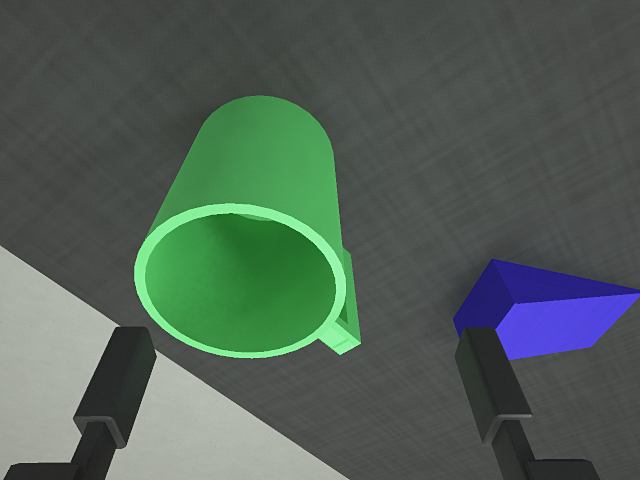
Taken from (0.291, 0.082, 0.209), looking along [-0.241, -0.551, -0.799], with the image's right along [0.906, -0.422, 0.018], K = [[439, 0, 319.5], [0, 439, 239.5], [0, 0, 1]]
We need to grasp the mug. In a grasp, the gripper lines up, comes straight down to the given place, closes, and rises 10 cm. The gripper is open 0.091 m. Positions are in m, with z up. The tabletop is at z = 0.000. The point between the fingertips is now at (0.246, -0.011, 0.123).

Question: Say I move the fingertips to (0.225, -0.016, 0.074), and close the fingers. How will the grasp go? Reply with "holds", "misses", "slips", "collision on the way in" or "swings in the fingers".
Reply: holds

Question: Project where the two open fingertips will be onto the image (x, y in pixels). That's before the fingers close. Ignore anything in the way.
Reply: (155, 268) and (380, 270)
